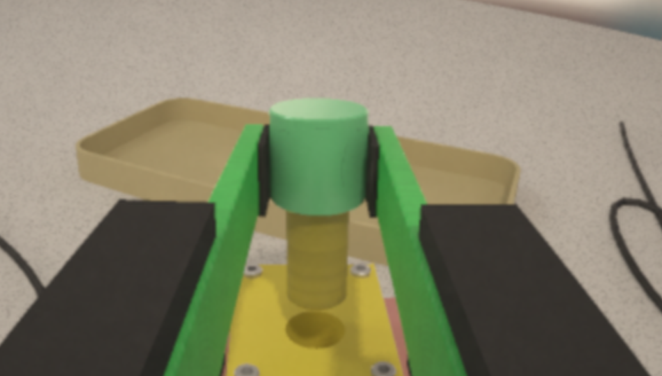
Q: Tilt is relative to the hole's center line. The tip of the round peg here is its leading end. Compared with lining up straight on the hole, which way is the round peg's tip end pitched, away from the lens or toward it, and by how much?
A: Toward the lens, 6°

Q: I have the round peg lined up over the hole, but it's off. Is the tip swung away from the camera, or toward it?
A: Toward the camera.

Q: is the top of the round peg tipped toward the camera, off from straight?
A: no

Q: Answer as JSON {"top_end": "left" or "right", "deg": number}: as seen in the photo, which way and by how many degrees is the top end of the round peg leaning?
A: {"top_end": "left", "deg": 2}

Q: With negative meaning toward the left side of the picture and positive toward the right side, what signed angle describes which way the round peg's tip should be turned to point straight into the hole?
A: -2°

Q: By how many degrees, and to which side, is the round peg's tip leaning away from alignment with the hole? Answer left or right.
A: 2 degrees, right
